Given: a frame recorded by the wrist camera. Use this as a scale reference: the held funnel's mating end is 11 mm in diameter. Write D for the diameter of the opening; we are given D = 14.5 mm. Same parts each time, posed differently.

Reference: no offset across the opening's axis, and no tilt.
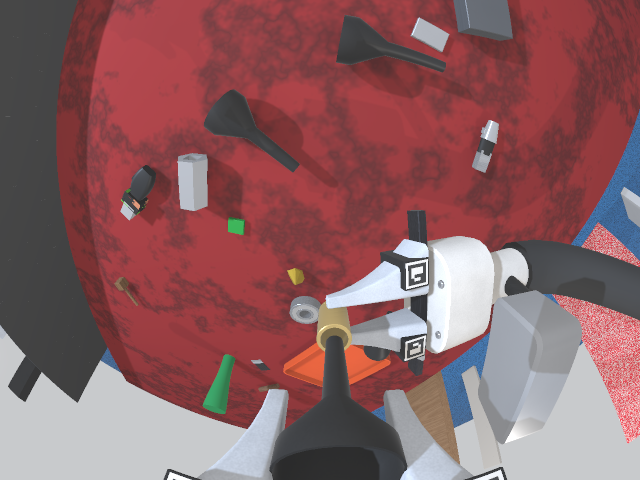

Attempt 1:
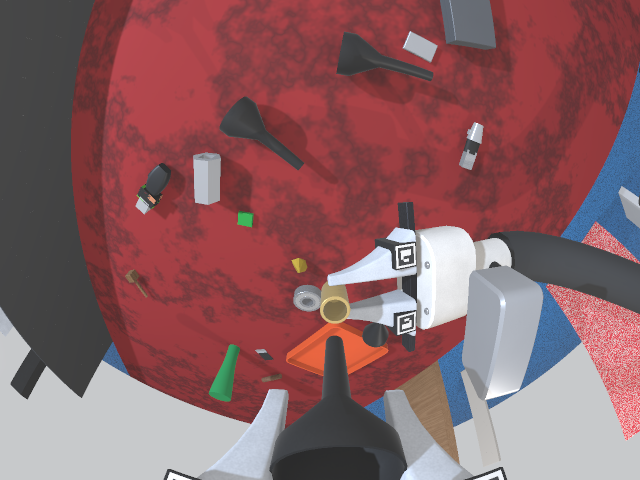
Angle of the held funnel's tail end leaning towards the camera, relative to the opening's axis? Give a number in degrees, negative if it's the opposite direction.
0.0

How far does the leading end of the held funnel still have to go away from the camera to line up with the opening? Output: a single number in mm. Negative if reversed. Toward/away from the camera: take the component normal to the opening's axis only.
-4.9
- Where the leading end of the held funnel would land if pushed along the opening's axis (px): [333, 318]
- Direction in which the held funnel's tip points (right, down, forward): [0.05, -0.15, 0.99]

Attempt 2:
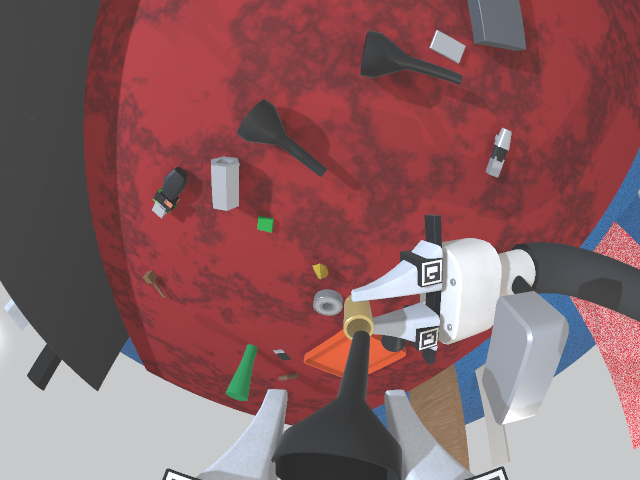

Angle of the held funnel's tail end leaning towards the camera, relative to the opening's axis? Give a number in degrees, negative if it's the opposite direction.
-2.0

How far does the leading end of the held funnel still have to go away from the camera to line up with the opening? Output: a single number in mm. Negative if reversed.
8.1
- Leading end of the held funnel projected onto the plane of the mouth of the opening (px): [359, 317]
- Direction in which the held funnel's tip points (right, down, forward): [0.24, -0.23, 0.94]

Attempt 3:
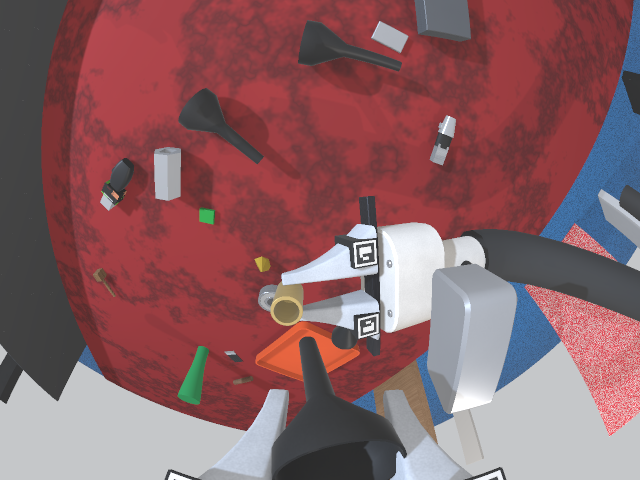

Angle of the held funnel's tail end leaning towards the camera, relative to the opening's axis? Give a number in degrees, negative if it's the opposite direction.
0.8

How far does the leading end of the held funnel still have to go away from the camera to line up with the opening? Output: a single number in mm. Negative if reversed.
-8.4
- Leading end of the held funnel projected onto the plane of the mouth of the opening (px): [307, 326]
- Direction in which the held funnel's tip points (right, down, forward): [-0.14, -0.14, 0.98]

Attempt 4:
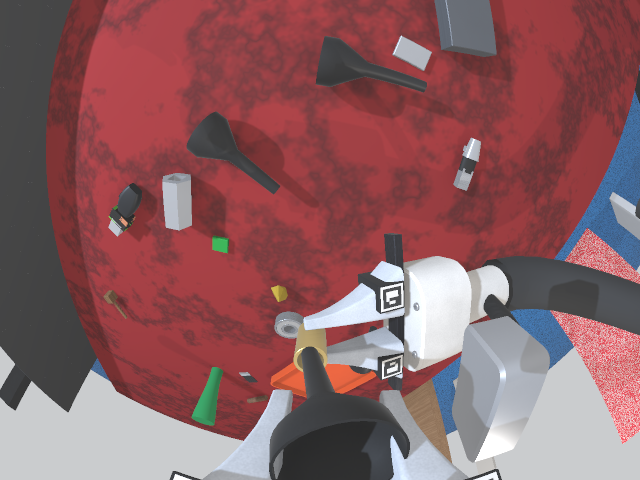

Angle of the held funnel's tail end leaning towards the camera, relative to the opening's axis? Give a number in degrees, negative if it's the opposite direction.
7.4

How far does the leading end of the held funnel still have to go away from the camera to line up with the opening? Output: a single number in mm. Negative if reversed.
7.3
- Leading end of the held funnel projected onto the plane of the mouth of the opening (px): [309, 349]
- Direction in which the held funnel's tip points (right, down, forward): [-0.13, 0.01, 0.99]

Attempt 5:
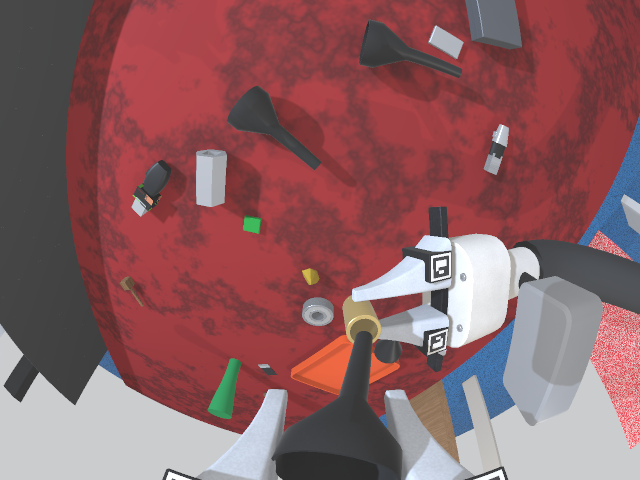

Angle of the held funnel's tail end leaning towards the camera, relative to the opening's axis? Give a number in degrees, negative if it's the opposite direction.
-2.9

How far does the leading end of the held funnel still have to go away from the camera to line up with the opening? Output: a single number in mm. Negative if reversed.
-1.6
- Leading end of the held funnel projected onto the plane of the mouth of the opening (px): [363, 334]
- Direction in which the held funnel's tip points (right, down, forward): [0.26, -0.22, 0.94]

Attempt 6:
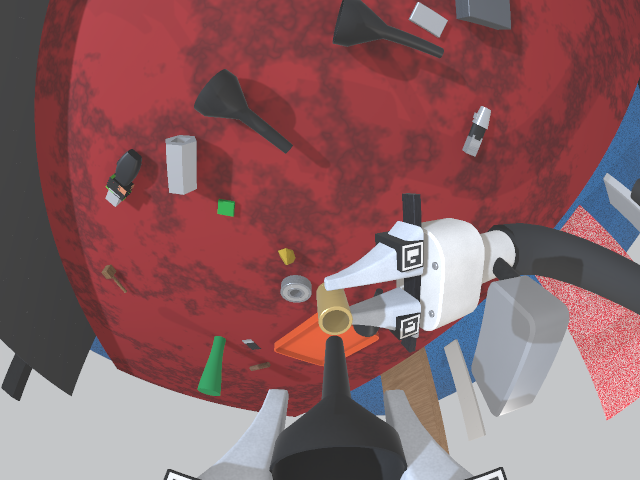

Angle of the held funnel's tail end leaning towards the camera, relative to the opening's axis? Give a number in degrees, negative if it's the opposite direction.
6.5

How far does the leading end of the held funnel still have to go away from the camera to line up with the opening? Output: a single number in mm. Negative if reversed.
-5.3
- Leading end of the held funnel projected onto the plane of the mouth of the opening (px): [332, 330]
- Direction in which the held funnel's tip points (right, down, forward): [0.05, -0.15, 0.99]

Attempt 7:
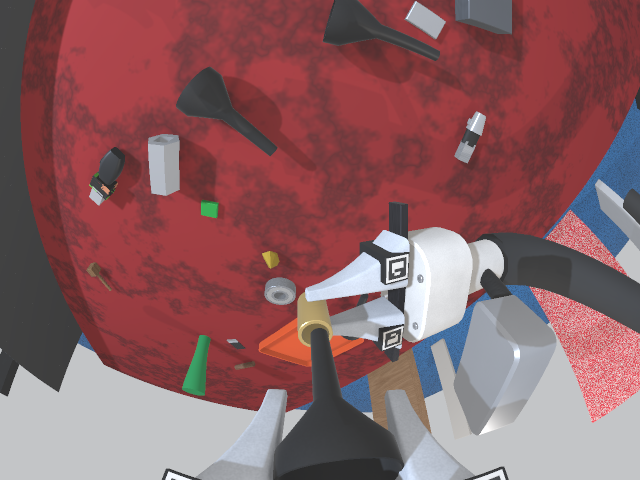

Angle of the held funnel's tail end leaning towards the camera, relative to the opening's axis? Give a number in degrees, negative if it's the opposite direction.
0.4

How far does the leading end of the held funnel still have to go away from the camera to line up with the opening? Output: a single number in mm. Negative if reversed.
3.5
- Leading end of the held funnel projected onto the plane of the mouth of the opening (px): [318, 329]
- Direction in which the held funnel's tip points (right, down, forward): [-0.06, -0.26, 0.96]
